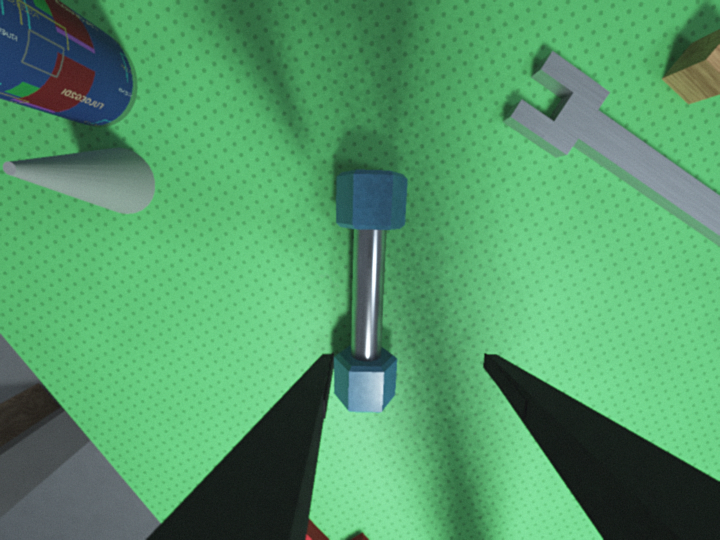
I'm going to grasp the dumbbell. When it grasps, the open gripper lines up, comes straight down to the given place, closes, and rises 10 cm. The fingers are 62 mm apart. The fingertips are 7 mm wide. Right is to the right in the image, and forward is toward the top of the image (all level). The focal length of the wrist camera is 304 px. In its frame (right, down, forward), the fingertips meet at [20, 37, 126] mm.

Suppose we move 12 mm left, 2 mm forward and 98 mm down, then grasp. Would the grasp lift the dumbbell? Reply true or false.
false

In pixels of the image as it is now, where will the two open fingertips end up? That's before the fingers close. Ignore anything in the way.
[328, 292] and [413, 292]

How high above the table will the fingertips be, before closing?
32 mm
